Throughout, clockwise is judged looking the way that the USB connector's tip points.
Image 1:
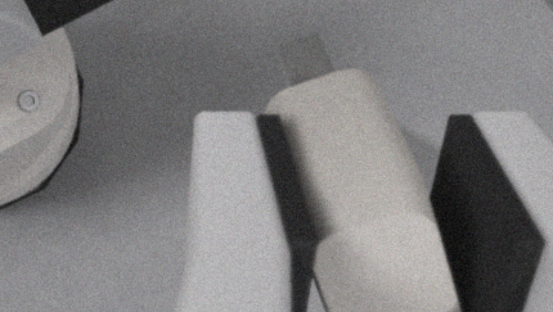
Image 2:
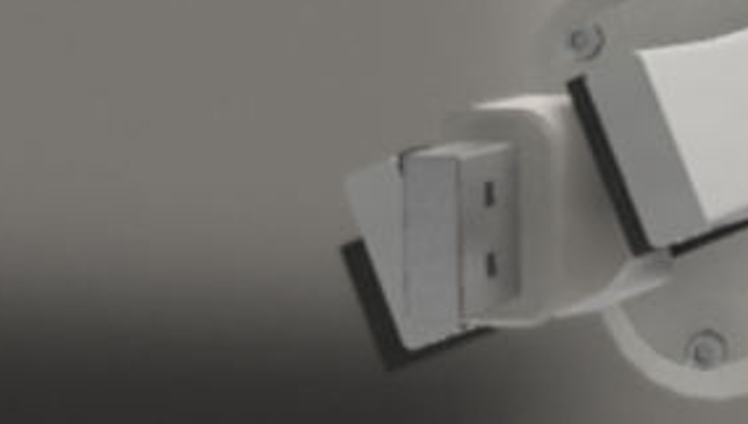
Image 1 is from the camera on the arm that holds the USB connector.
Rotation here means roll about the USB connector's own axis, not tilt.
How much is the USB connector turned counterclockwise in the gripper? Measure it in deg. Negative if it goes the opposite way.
22
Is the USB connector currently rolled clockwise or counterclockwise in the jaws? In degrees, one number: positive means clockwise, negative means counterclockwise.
-22
